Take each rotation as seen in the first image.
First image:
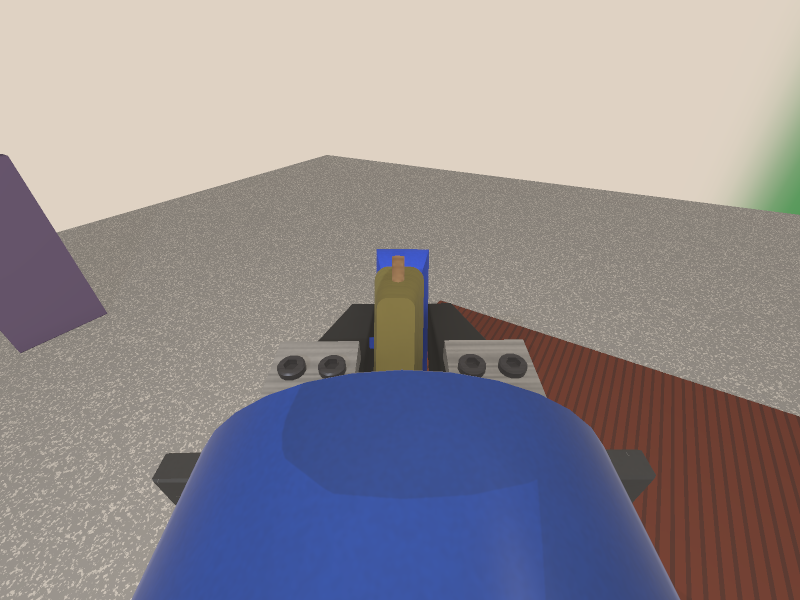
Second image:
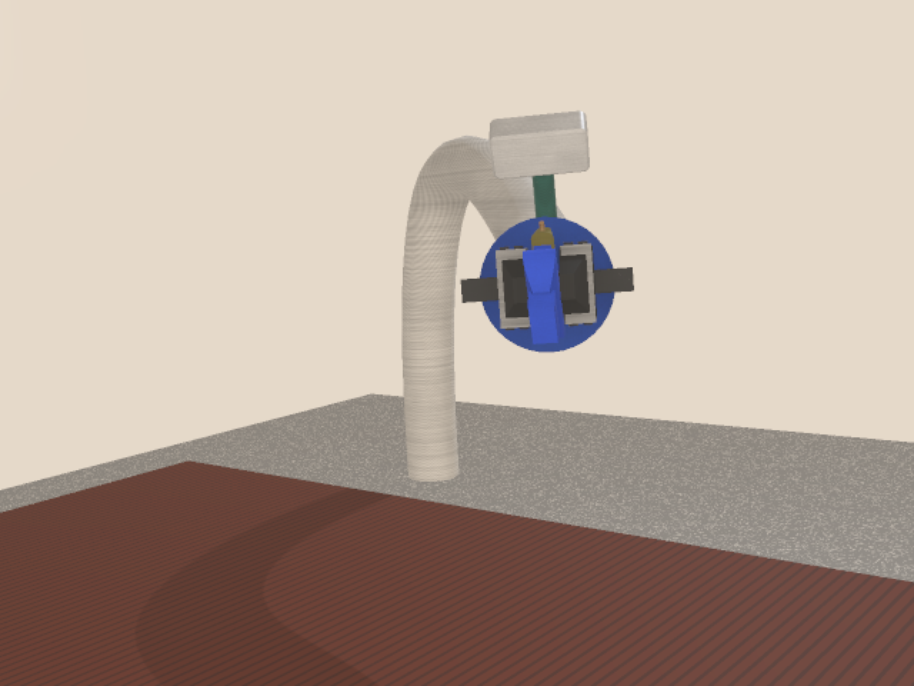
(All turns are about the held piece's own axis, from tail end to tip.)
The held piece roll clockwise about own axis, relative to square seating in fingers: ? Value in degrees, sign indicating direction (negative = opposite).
1
